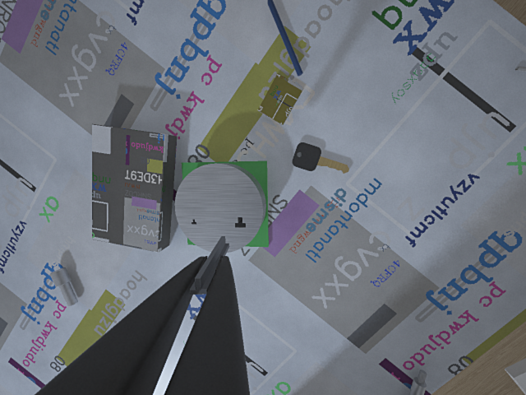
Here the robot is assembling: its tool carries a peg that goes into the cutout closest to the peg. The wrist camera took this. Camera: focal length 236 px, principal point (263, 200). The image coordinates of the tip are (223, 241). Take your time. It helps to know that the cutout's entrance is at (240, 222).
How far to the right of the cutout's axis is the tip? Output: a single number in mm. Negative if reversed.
-3.8

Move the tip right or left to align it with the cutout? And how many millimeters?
right, 3.8 mm

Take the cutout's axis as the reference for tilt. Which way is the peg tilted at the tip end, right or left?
Left

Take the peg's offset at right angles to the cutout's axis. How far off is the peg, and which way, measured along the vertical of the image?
4.8 mm toward the bottom

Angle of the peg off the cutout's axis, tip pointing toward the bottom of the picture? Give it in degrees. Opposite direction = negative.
1
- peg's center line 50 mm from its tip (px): (203, 276)
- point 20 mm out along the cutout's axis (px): (233, 229)
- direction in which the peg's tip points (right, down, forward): [0.02, -0.16, 0.99]
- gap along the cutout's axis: 32.0 mm
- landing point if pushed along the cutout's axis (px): (235, 227)
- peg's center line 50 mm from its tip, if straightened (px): (191, 277)
